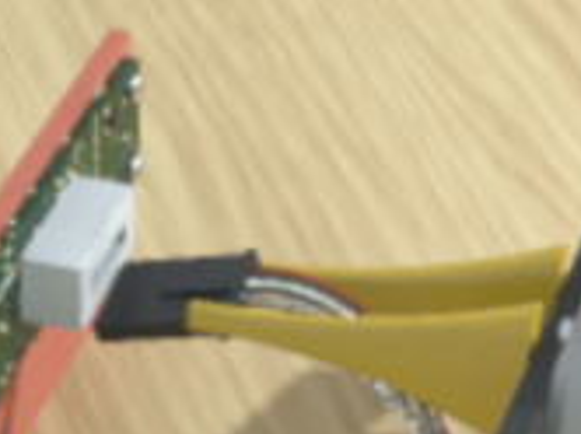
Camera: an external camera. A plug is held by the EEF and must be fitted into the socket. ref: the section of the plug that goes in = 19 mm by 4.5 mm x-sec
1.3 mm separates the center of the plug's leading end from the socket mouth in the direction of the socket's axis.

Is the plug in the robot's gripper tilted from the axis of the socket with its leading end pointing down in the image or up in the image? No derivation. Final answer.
Down

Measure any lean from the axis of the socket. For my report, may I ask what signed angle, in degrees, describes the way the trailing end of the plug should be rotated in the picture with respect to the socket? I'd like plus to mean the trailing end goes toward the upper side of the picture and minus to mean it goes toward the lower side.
-13°

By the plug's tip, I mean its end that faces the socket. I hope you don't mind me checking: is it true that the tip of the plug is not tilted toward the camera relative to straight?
Yes

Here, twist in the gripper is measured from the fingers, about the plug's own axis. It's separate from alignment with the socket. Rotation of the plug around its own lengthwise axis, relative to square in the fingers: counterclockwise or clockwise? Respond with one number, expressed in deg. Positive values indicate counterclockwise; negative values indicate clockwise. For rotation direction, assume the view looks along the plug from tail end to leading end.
19

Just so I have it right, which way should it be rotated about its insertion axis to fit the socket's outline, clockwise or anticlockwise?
Clockwise

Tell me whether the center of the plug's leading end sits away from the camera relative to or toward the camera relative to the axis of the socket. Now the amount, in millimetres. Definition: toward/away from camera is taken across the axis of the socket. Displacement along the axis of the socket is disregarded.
Can't tell exactly from this view: probably between 0.0 mm and 10.0 mm away. I'd look again from closer, or from another side.

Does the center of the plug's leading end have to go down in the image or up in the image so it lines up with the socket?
Up

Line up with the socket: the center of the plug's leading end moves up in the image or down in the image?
Up
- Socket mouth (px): (108, 259)
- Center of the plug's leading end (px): (110, 302)
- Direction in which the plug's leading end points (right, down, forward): [-0.86, -0.01, 0.51]
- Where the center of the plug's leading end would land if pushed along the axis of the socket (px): (103, 300)
